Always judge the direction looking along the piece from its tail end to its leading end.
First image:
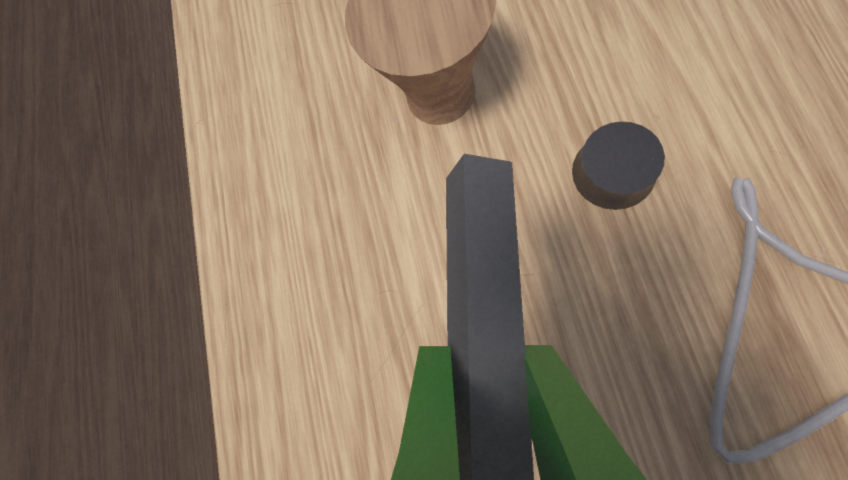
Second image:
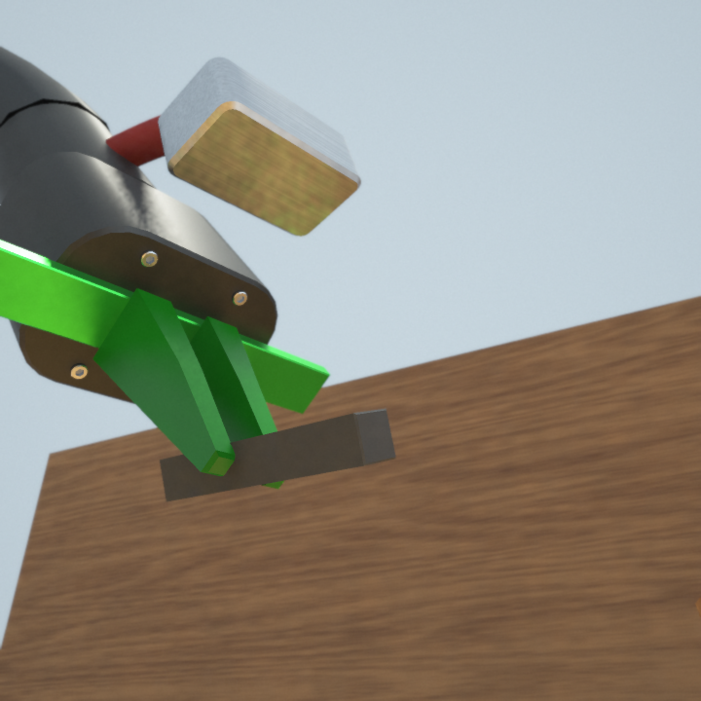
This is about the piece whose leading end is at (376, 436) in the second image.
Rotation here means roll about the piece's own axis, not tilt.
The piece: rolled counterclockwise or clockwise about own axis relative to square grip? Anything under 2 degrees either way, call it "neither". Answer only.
clockwise
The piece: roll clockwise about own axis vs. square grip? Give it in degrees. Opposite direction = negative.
18
